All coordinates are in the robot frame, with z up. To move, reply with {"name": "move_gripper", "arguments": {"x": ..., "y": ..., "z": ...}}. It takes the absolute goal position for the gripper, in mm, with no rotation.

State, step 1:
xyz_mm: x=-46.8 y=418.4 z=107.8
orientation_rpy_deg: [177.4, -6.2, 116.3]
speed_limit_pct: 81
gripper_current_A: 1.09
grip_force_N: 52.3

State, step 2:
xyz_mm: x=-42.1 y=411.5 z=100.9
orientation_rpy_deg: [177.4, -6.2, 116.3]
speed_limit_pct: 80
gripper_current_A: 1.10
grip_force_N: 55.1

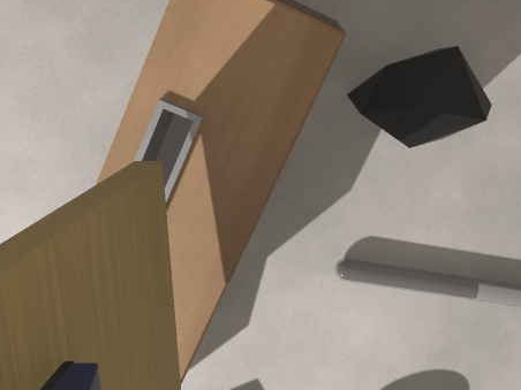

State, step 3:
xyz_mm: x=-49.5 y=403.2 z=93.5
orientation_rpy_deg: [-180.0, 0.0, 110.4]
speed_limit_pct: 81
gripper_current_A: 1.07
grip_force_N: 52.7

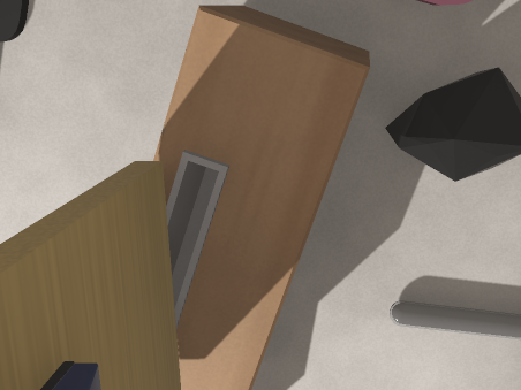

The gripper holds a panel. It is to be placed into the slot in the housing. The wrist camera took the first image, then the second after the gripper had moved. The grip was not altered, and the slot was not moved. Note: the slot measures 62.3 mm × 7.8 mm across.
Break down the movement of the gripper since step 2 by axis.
x=-7.4 y=-8.3 z=-7.4
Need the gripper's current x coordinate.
-49.5
